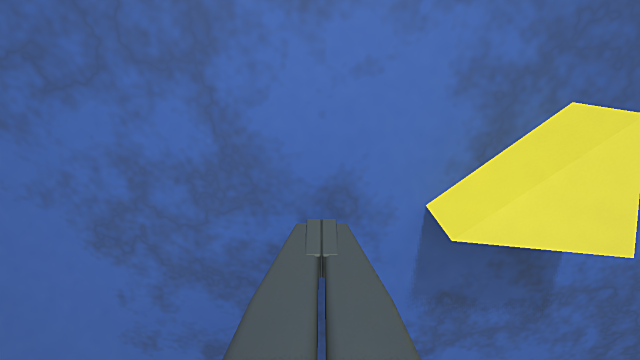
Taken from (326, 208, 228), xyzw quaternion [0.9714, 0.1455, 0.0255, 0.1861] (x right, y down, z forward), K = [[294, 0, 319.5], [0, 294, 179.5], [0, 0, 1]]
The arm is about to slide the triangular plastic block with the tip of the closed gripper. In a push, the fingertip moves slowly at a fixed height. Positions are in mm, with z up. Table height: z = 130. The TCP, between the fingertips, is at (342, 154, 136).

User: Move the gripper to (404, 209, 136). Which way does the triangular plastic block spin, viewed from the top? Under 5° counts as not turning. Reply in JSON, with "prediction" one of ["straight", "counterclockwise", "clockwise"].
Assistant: {"prediction": "clockwise"}

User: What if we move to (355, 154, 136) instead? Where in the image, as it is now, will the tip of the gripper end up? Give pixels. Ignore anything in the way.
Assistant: (355, 239)
